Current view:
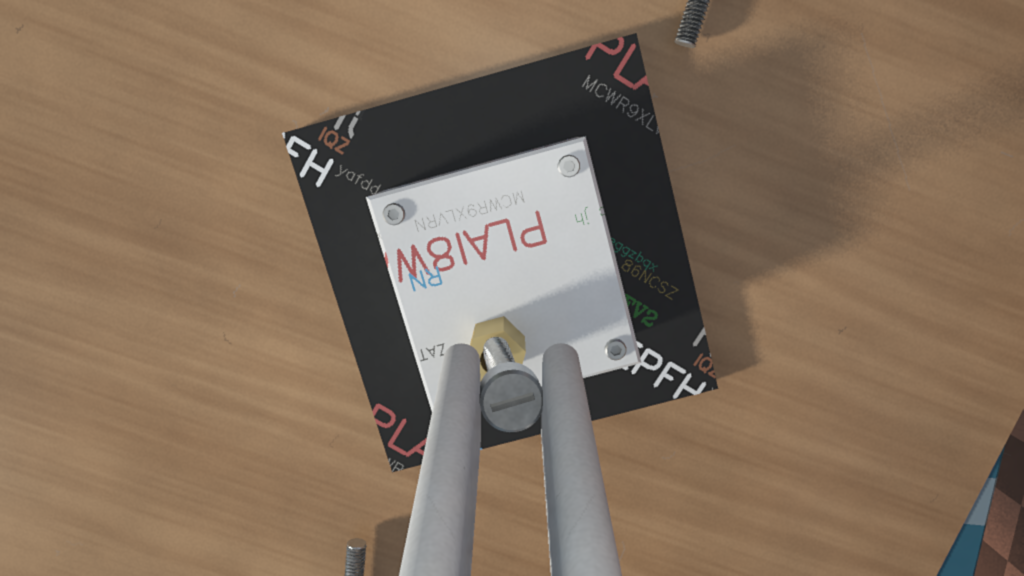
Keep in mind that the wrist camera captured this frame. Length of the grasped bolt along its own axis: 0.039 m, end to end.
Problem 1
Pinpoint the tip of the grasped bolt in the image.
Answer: (495, 348)
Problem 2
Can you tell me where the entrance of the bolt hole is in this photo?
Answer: (495, 360)
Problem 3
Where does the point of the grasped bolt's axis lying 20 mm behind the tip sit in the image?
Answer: (503, 372)
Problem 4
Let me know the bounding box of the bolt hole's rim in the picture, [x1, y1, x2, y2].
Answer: [480, 345, 510, 374]
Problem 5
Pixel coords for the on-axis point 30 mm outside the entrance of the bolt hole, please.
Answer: (491, 405)
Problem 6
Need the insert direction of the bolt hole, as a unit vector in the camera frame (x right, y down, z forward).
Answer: [0.00, -0.19, 0.98]
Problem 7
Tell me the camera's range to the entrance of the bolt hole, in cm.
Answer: 17.1 cm
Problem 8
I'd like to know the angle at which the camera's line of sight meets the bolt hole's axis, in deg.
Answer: 16.6
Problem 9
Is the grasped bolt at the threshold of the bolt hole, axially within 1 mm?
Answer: Yes
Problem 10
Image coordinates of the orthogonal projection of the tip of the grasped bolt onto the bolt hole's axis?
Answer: (495, 360)
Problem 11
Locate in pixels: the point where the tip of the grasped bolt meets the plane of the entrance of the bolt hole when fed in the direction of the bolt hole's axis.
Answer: (495, 348)
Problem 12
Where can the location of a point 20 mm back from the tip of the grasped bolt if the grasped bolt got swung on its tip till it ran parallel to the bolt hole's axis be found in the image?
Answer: (493, 376)
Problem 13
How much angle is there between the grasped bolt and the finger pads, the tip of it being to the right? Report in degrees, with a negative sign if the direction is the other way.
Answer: -5.5
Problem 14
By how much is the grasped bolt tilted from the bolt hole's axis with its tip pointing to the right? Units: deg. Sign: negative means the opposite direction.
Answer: -5.3
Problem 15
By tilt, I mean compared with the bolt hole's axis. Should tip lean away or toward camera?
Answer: toward
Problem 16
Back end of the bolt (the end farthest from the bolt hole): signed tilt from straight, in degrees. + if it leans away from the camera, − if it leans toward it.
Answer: -2.3°
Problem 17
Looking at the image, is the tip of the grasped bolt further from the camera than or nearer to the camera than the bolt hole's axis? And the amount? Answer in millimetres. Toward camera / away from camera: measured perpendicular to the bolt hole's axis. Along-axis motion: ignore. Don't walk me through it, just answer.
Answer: 2.7 mm nearer
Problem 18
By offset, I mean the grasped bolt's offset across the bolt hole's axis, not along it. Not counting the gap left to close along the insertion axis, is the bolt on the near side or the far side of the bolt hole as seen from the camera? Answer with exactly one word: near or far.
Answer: near
